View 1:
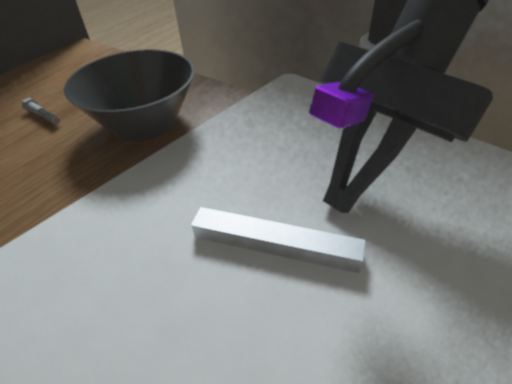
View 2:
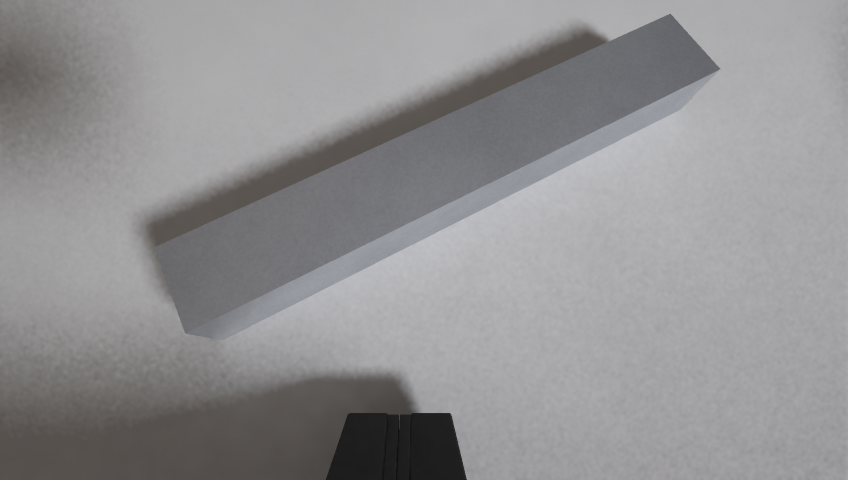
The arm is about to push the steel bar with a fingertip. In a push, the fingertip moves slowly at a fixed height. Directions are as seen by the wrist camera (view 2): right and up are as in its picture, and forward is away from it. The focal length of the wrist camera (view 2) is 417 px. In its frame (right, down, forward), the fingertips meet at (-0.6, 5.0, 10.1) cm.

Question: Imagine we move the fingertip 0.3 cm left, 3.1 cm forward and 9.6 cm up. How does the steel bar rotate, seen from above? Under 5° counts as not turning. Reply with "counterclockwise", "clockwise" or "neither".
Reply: clockwise

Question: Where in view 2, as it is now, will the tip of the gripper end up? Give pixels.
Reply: (395, 93)

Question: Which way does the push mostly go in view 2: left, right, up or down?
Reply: up

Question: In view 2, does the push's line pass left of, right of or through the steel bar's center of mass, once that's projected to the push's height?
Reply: Left of it
